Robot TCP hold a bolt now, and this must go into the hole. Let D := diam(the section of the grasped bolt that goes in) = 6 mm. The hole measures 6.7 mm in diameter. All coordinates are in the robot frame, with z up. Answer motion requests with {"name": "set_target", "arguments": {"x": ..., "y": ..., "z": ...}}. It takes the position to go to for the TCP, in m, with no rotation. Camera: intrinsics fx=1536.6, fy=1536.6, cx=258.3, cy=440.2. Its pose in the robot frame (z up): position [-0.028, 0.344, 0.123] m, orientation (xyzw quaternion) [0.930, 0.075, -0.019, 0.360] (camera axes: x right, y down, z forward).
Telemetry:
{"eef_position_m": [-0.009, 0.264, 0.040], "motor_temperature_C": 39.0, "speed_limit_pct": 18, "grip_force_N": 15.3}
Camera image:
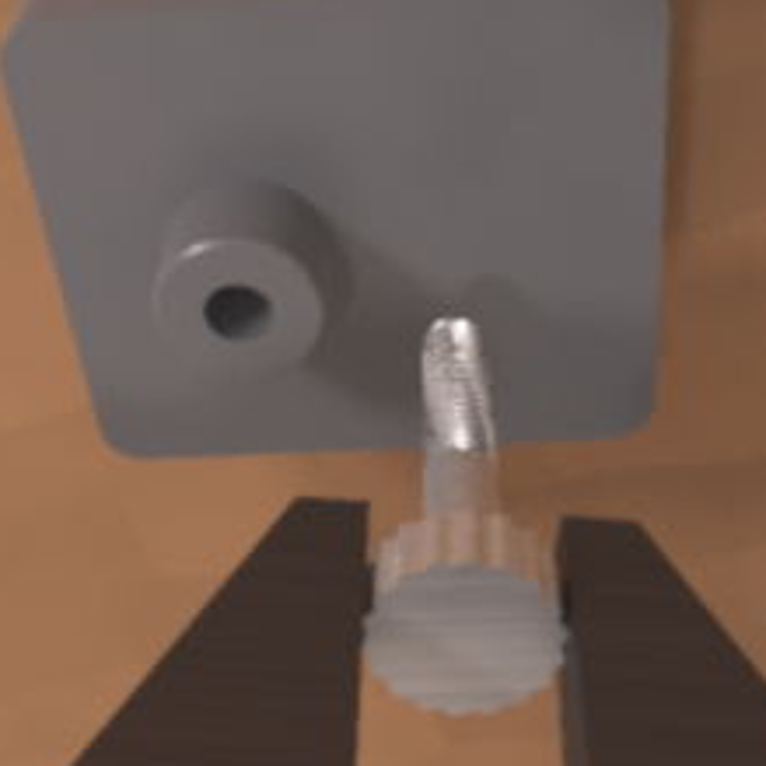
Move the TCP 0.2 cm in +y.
{"name": "set_target", "arguments": {"x": -0.009, "y": 0.266, "z": 0.040}}
